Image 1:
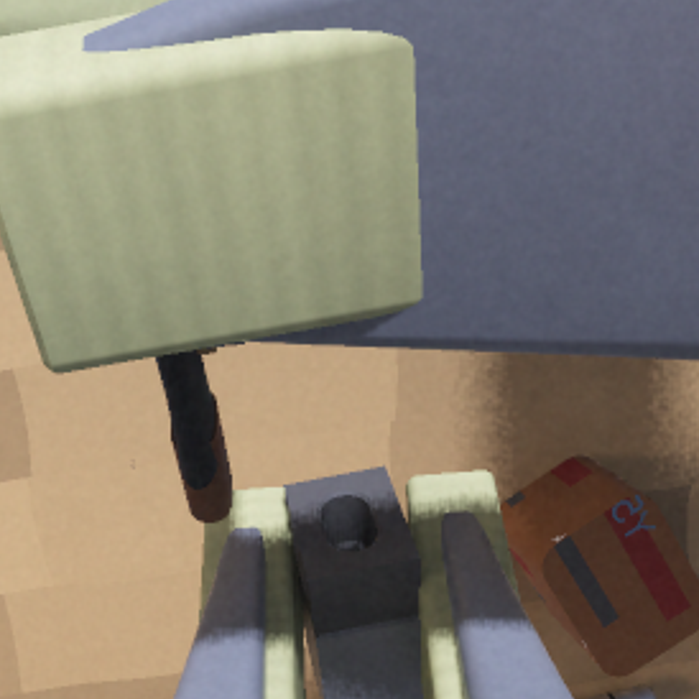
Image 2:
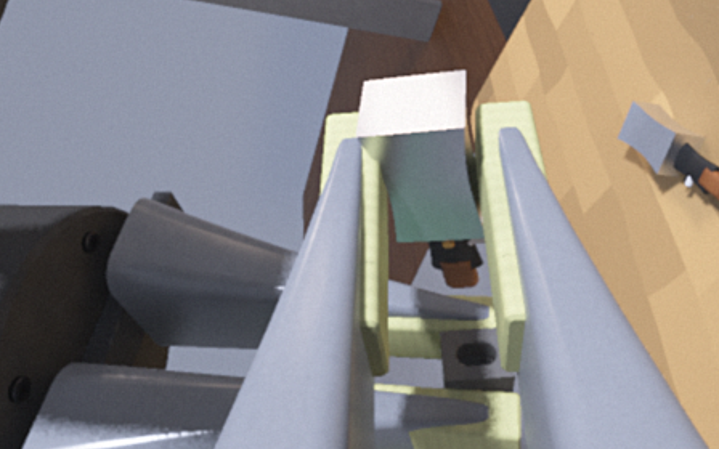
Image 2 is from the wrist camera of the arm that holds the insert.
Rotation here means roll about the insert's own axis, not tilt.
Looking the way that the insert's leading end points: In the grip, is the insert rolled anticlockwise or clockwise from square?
Clockwise
